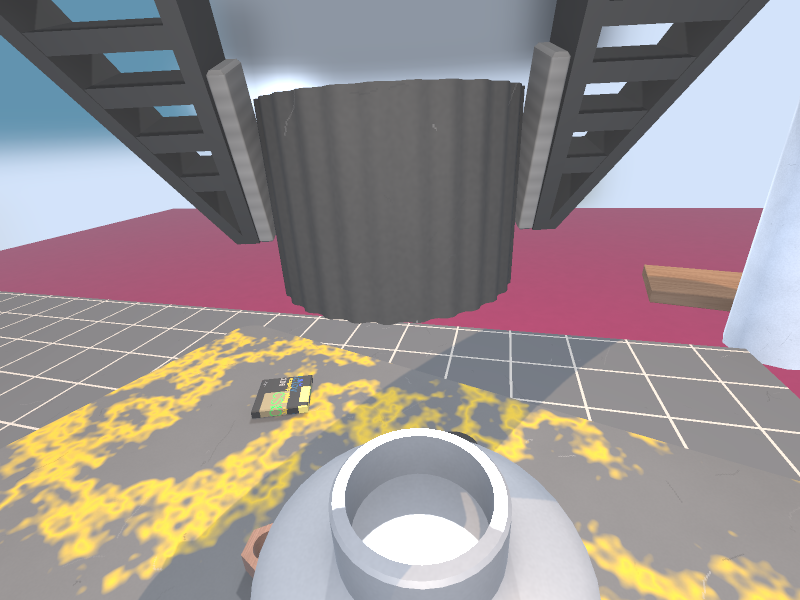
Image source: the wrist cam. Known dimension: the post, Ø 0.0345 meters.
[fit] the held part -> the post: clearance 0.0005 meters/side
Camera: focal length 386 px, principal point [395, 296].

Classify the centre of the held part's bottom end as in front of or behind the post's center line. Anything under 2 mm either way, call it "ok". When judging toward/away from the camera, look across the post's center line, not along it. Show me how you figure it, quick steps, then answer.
Bottom at [397, 274], post at [418, 489]
Gap along the axis ≈ 38.2 mm
Pushed straight on, it lands at [404, 432]
Its miss has a component of 56.6 px away from the viewer
Scale that way ≈ 3.71 px/mm
Offset = 56.6 / 3.71 = 15.3 mm
Answer: behind
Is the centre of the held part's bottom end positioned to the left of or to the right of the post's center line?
left
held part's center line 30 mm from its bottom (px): [388, 97]
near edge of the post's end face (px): [424, 581]
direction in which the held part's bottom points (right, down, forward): [0.05, 0.92, 0.39]
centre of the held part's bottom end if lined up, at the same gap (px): [412, 307]
